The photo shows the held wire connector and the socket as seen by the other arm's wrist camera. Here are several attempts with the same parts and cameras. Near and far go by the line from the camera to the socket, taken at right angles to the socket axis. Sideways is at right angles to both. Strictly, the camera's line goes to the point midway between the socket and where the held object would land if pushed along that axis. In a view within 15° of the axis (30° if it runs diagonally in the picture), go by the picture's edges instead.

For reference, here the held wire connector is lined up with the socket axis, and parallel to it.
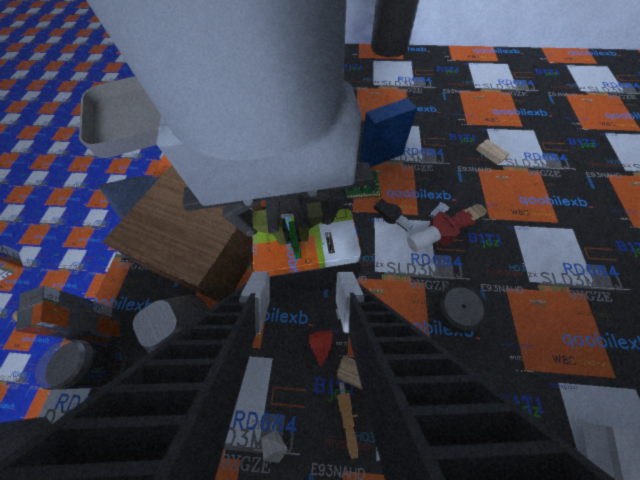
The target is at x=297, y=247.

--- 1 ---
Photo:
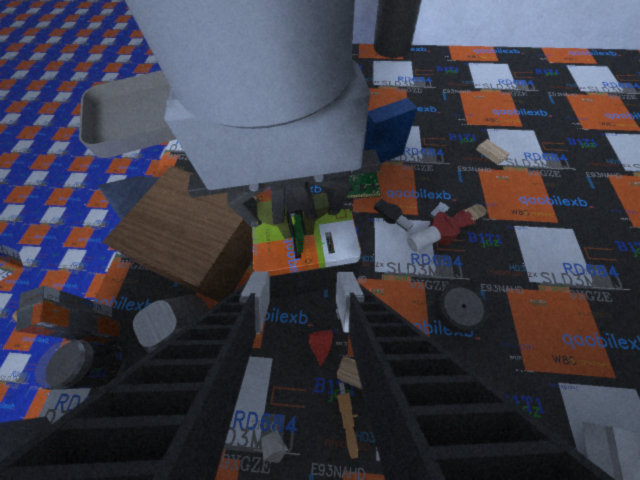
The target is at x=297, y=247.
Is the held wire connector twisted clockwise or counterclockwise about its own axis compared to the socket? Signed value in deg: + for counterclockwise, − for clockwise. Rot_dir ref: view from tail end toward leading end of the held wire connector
0
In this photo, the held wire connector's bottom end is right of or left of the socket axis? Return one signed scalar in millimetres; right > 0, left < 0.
2.4
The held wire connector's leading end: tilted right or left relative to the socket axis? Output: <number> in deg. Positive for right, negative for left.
-6

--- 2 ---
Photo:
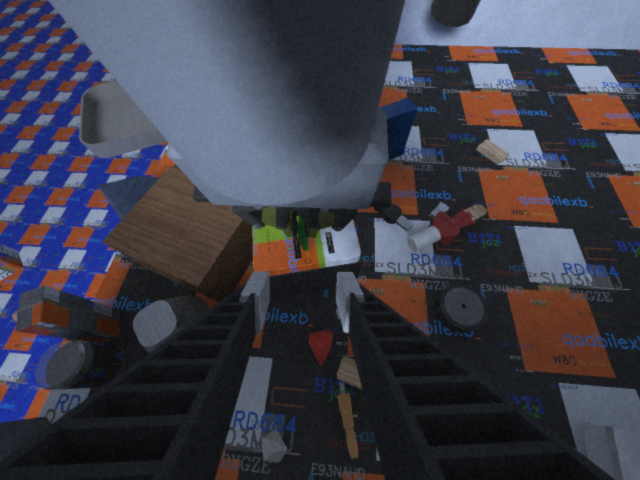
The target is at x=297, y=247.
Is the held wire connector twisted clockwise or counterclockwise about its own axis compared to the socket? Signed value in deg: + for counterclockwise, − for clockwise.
-8
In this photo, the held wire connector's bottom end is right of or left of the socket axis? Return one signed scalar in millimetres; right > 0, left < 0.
8.3
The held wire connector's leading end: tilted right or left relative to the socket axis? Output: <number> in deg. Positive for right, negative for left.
4

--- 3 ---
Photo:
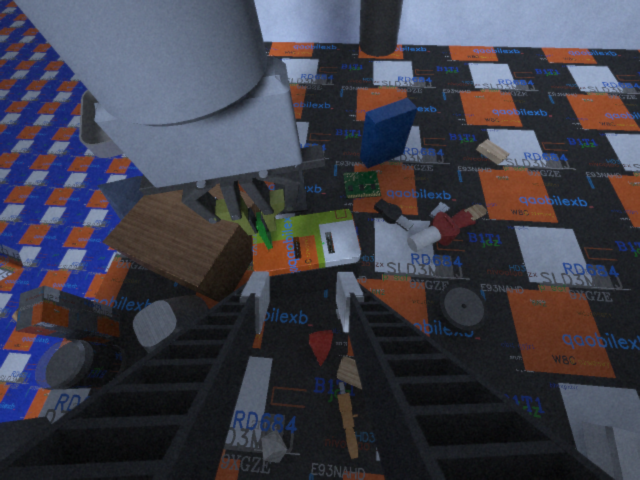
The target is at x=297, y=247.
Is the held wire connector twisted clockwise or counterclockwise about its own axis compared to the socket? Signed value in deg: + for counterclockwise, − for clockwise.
5
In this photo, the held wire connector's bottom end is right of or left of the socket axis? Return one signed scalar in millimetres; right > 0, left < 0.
-19.0
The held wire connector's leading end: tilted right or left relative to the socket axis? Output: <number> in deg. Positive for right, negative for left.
1

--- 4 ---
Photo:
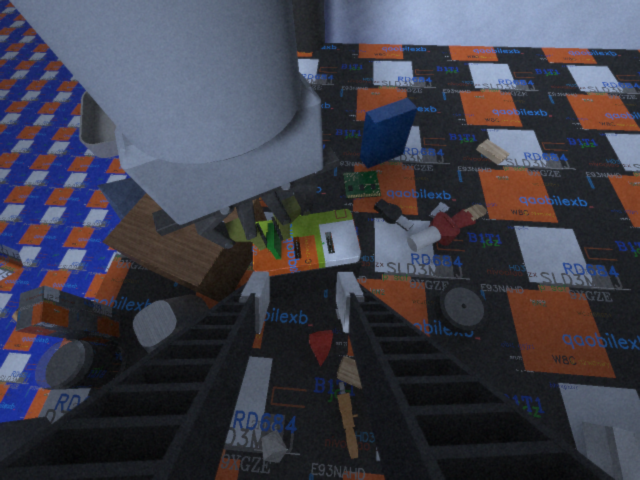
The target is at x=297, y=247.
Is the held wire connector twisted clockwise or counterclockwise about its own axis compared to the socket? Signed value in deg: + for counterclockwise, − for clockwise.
-4
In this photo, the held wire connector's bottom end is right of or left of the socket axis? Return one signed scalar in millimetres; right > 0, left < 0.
-14.1
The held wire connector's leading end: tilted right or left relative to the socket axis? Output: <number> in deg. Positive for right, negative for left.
4

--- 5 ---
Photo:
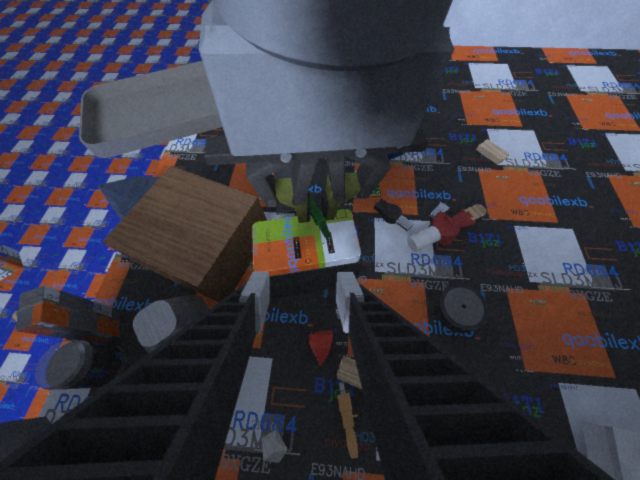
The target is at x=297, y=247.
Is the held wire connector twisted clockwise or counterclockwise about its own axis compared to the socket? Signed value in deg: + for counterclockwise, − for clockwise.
18
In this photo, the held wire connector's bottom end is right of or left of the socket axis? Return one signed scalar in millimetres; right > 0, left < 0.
21.3
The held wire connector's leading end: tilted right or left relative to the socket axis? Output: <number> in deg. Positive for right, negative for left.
9

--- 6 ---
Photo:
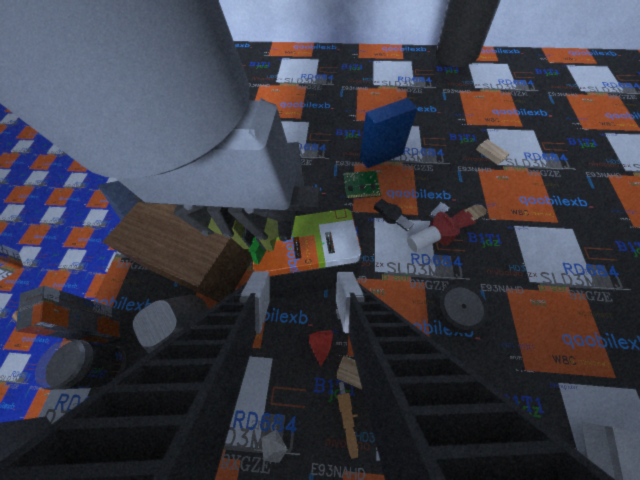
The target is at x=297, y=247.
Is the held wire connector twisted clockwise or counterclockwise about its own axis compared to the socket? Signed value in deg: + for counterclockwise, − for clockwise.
-30
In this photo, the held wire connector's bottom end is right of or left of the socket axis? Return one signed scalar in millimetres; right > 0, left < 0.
-27.7
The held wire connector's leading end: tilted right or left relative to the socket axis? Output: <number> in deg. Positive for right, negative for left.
-7

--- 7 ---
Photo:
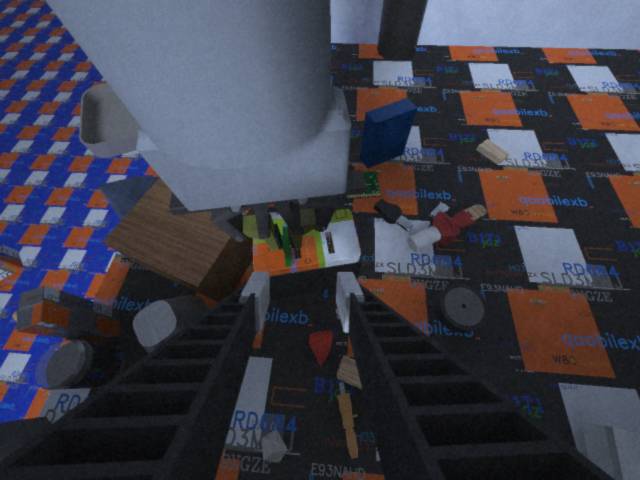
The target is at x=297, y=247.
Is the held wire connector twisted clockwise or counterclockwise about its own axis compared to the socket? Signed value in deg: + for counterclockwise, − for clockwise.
-2
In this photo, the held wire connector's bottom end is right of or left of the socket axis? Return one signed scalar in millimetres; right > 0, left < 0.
-8.7
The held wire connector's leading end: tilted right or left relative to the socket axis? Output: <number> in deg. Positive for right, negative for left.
-7
